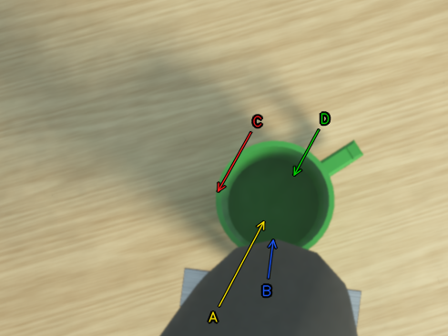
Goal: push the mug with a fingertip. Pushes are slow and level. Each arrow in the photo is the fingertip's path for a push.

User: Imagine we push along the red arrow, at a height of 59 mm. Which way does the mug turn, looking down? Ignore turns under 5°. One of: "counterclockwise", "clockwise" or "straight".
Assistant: counterclockwise
